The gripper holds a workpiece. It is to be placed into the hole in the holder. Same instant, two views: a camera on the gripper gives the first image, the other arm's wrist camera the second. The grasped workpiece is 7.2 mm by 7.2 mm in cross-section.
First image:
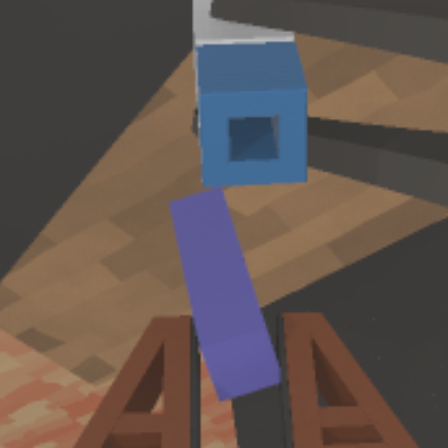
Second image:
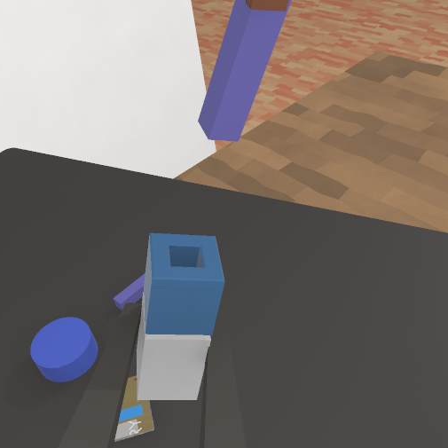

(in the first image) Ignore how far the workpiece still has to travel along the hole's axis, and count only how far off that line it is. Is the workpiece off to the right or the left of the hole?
It's off to the left.

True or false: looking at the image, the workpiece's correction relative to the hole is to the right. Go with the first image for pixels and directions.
True

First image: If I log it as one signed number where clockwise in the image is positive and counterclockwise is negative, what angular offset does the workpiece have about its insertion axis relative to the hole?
-14°

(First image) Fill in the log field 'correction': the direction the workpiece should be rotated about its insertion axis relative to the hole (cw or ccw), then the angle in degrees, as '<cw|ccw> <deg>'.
cw 14

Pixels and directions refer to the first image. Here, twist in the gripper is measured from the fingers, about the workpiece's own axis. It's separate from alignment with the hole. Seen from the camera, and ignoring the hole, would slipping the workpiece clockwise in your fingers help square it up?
Yes

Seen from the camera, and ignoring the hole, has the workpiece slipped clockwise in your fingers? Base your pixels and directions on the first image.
No

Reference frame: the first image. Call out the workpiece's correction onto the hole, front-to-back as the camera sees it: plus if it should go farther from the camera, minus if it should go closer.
+5 mm

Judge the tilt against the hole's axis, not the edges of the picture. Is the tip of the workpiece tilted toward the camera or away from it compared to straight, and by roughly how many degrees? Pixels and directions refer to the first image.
Away from the camera, 7°

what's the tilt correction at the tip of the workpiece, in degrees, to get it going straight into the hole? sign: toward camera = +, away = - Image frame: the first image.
+7°

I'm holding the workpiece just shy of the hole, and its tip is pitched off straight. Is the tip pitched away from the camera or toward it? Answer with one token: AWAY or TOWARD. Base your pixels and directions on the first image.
AWAY

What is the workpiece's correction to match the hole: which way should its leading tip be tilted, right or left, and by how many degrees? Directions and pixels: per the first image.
Right, 5 degrees

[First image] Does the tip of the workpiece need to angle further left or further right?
Further right
